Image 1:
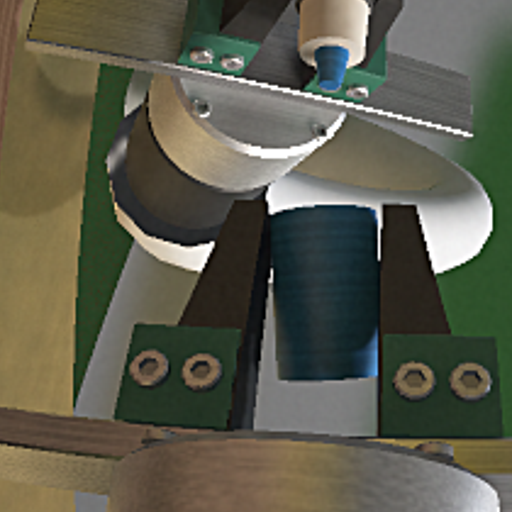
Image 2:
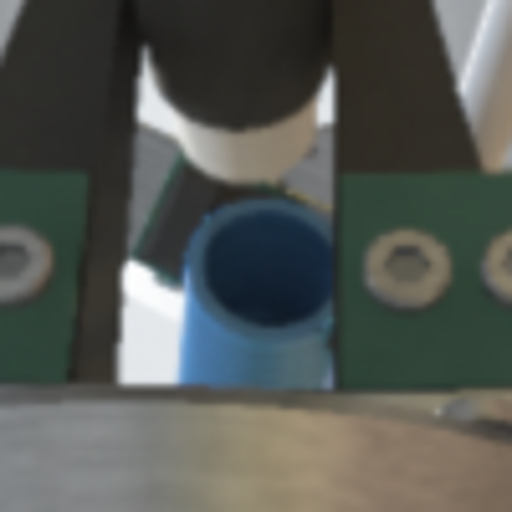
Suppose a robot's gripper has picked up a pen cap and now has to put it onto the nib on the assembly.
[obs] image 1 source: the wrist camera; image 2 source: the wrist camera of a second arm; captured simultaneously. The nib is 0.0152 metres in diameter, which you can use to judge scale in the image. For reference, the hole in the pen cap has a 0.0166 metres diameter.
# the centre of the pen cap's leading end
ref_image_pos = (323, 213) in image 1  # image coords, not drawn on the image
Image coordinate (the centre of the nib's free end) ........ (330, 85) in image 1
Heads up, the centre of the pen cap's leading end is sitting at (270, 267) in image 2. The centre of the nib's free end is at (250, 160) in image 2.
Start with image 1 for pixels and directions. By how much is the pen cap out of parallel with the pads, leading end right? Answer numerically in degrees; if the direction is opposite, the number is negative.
-5.0
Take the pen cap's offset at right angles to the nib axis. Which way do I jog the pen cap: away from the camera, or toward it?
away
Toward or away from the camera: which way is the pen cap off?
Toward the camera
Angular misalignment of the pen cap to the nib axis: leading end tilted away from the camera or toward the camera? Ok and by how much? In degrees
Toward, 7.0 deg
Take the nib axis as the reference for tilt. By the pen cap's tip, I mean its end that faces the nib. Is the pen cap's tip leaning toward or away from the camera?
It's leaning toward the camera.
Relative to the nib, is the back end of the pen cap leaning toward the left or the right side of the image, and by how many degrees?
Toward the right side, 5.0 degrees
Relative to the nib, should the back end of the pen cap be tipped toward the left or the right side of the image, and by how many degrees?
Toward the left side, 5.0 degrees
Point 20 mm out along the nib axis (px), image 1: (325, 176)
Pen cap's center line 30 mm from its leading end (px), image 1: (331, 372)
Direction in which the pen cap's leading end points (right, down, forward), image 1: [-0.06, -0.99, 0.10]
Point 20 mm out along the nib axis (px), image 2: (259, 248)
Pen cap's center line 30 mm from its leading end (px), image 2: (251, 375)
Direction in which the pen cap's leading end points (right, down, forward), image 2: [0.13, -0.65, -0.75]
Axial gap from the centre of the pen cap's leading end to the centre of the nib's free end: 28.3 mm
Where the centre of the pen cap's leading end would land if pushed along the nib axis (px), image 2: (259, 147)
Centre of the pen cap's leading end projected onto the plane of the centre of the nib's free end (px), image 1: (329, 81)
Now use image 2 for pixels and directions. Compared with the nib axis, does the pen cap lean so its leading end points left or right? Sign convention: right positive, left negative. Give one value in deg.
7.8
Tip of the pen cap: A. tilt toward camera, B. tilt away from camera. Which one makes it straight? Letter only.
A
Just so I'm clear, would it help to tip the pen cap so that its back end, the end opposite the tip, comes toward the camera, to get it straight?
No
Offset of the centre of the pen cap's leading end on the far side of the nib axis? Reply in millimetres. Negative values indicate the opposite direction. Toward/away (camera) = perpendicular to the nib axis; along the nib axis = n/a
1.5
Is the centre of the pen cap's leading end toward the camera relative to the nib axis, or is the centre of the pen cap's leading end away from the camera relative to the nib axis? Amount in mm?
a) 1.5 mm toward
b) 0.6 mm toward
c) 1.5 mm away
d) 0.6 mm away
c
